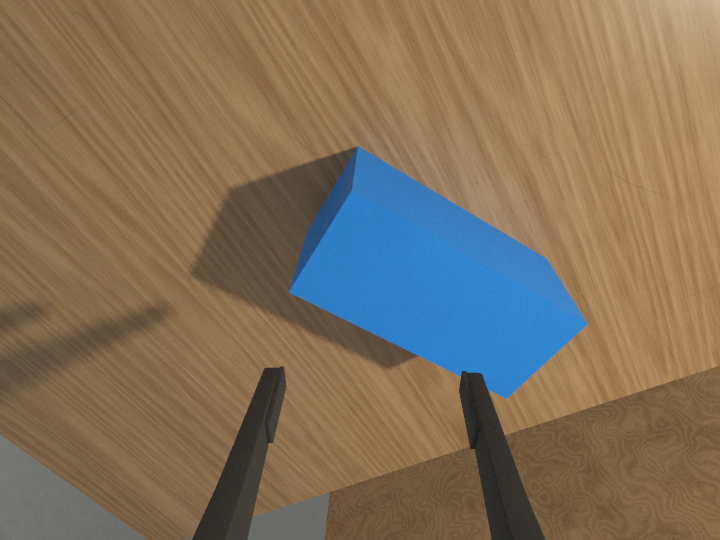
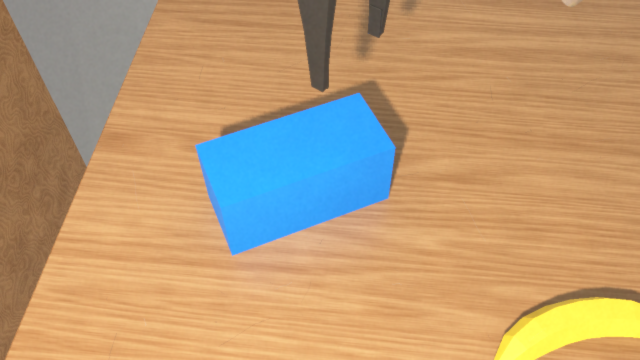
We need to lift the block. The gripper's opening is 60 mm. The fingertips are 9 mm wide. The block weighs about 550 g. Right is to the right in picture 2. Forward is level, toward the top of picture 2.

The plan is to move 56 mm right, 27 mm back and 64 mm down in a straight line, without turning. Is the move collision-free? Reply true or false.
true
